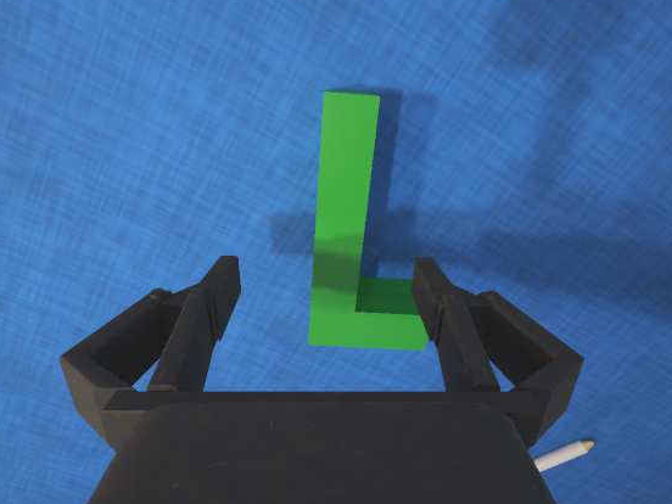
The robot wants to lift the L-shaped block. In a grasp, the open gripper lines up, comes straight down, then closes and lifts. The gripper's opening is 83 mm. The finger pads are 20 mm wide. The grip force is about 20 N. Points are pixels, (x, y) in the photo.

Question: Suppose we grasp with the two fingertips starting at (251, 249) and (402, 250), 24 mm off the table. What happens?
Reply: It's held firmly, and lifts cleanly.
